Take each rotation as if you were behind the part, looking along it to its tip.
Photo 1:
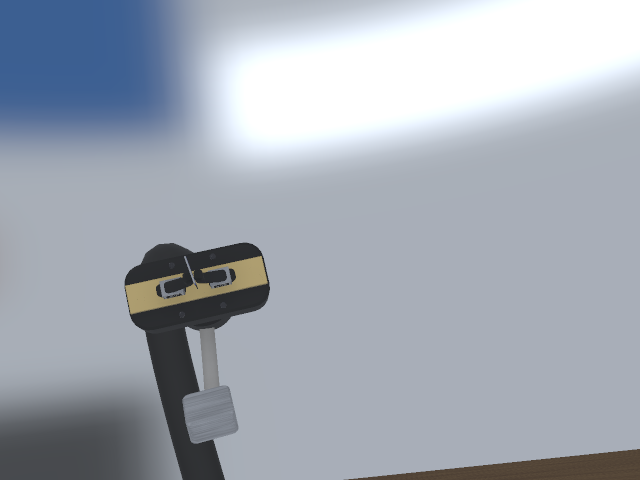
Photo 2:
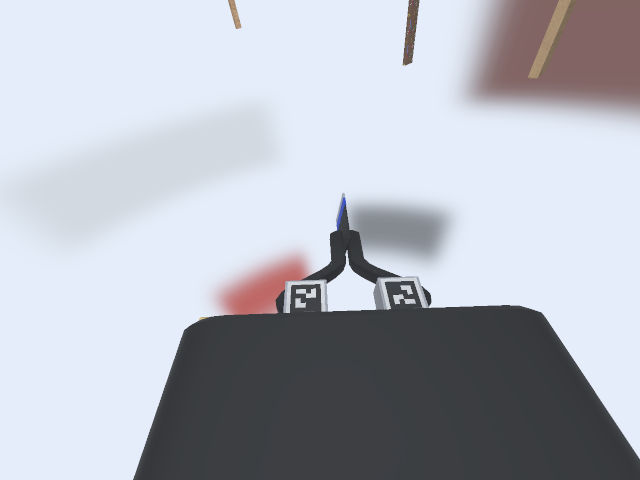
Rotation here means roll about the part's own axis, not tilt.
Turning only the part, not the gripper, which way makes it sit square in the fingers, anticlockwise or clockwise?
anticlockwise
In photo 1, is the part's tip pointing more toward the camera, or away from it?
toward
